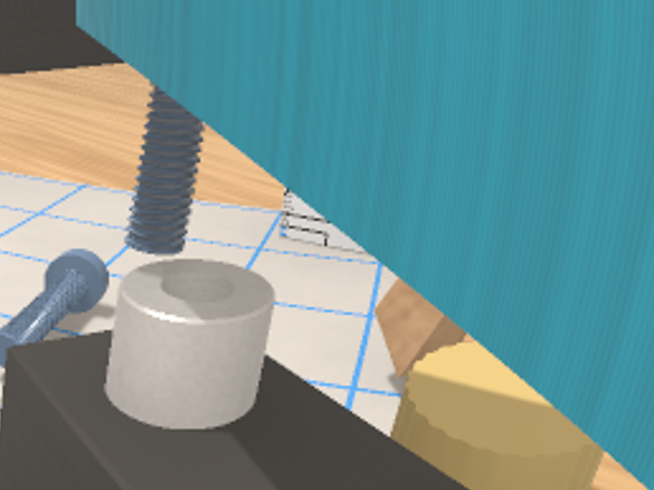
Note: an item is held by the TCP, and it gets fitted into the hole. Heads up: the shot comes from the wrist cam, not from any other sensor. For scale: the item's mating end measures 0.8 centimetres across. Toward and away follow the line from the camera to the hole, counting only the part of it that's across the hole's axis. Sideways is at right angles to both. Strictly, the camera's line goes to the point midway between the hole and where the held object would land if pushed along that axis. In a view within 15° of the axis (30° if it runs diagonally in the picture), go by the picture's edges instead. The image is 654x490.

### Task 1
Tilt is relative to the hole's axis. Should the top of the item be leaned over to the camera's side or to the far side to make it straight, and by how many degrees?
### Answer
To the camera's side, 5 degrees.

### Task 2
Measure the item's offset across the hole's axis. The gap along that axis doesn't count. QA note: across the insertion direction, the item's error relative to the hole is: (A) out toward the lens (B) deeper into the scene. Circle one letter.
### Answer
B

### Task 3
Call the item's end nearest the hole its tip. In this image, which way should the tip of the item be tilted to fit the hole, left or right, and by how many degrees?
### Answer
Right, 5 degrees

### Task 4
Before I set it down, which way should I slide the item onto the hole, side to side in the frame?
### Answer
Right

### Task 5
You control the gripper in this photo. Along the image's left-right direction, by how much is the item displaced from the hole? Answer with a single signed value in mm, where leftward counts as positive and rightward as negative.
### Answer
+6 mm

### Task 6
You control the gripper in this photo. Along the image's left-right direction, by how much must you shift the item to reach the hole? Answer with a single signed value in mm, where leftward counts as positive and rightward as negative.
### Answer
-6 mm
